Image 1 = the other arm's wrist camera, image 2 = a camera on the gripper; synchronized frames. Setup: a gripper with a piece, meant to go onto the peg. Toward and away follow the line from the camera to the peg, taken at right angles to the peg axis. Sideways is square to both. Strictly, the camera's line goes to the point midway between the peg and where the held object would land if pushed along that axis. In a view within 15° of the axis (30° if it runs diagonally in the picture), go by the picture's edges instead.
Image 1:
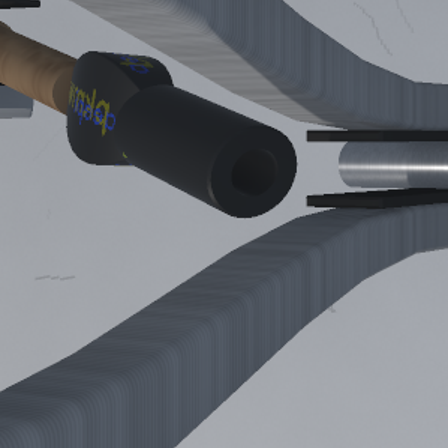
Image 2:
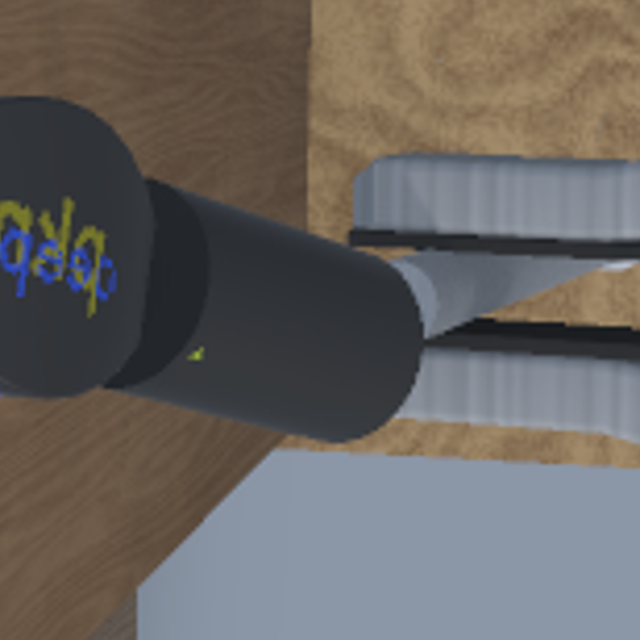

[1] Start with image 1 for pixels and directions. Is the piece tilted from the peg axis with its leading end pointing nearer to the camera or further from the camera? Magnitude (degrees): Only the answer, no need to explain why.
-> nearer, 16 degrees

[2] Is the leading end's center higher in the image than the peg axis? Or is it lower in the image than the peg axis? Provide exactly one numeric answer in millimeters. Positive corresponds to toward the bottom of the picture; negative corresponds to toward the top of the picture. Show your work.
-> Leading end at (254, 172), peg at (353, 163)
Gap along the axis ≈ 13.7 mm
Pushed straight on, it lands at (350, 174)
Its miss has a component of 10.3 px toward the bottom of the picture
Scale that way ≈ 8.57 px/mm
Offset = 10.3 / 8.57 = 1.2 mm
Answer: 1.2

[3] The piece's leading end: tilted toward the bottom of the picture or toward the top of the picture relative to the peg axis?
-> down

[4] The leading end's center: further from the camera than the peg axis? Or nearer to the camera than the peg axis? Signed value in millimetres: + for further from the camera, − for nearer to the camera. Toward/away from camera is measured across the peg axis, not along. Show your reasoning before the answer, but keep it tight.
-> Image 1: leading end at (254, 172), peg at (353, 163)
Image 2: leading end at (343, 346), peg at (396, 303)
Let g be the gap along the axis, d the offset away from image 1's camera, and s the offset downward in image 1
s ≈ 1.2 mm
In image 1 it looks 11.3 mm out along the axis: 0.79 g - 0.61 d = 11.3
In image 2 it looks 3.9 mm out along the axis: 0.3 g + 0.9 d + 0.32 s = 3.9
Solving: g = 13.8 mm, d = -0.7 mm
Answer: -0.7

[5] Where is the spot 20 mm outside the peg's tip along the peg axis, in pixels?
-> (217, 162)

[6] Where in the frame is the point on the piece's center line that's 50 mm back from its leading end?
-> (64, 83)

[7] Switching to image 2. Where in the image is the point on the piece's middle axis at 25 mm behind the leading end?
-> (97, 274)

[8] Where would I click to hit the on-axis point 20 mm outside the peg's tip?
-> (300, 337)

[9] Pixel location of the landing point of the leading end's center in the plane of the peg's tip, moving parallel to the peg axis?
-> (406, 322)

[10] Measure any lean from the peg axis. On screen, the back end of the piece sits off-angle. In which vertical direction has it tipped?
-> Up

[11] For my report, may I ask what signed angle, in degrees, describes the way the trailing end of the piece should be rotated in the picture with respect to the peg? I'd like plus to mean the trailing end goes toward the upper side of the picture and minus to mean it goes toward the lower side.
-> -19°
